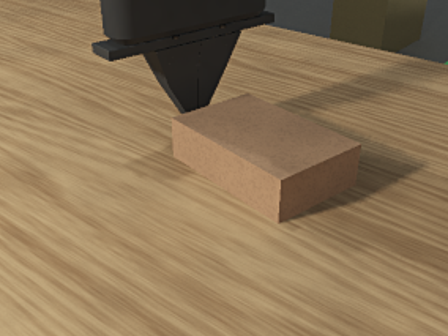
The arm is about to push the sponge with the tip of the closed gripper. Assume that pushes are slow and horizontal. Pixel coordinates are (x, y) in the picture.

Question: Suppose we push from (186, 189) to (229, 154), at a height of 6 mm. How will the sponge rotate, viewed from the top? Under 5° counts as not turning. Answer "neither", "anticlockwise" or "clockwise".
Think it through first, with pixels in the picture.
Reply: In the picture, it goes mostly right.
The center of mass is at (261, 150). Projected to the push's height, it's at (260, 160).
The push's line passes above the center of mass.
Pushing right, above the center of mass, turns it clockwise.
Answer: clockwise
